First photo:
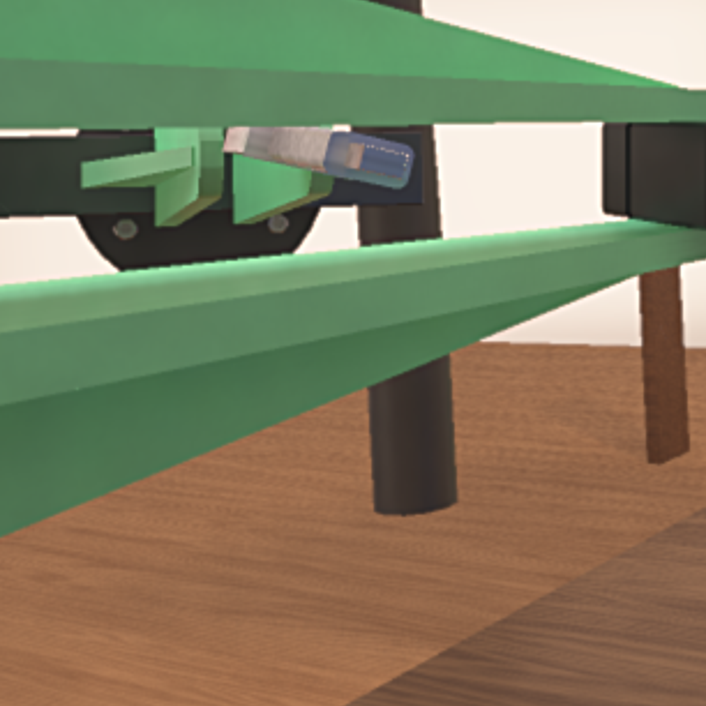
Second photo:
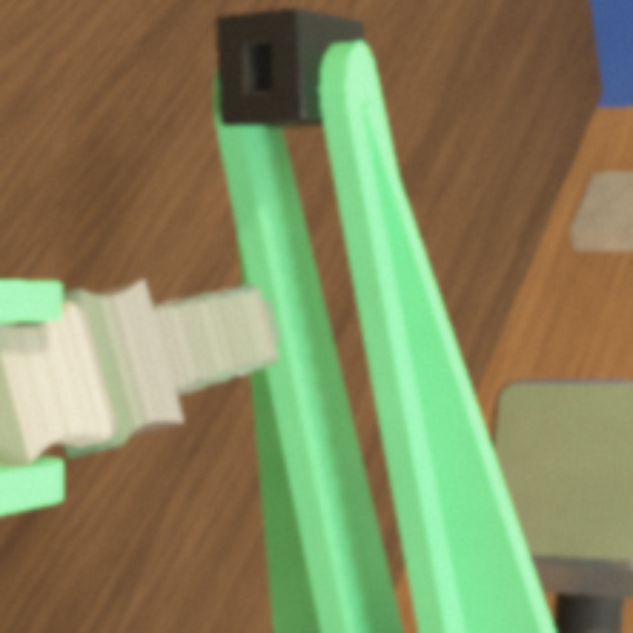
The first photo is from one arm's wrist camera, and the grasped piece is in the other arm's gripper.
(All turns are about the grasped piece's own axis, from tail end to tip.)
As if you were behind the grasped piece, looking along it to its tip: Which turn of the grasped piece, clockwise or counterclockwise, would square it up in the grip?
Clockwise
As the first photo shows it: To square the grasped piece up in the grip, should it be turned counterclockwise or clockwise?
Counterclockwise
